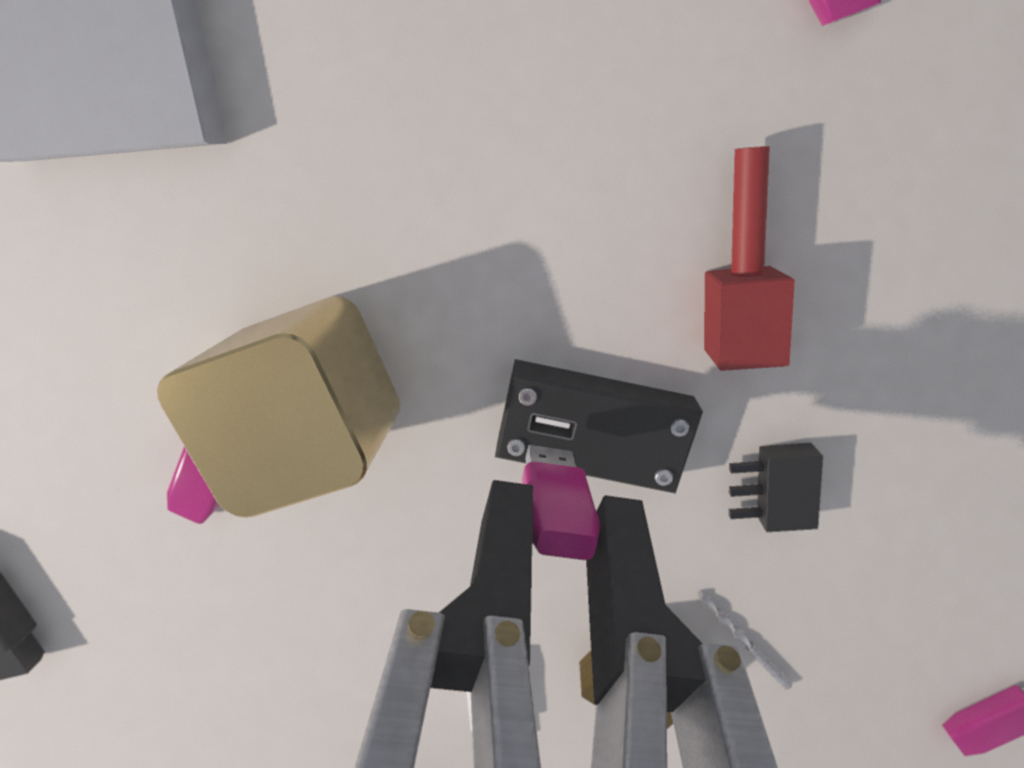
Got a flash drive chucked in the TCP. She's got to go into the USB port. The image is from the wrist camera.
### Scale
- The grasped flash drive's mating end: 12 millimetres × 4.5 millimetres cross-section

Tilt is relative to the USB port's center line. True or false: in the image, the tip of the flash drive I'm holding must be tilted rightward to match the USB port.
True

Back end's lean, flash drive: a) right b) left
a

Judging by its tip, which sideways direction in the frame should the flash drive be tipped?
Right

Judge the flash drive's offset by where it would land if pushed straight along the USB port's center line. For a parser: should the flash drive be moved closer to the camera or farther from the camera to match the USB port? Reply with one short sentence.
It should be moved closer to the camera.

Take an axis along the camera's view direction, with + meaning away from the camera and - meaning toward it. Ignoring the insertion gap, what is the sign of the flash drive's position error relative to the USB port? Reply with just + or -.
+

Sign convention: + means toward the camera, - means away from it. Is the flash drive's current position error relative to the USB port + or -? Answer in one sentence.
The error is -.

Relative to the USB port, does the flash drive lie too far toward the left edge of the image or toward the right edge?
It lies too far toward the left edge.
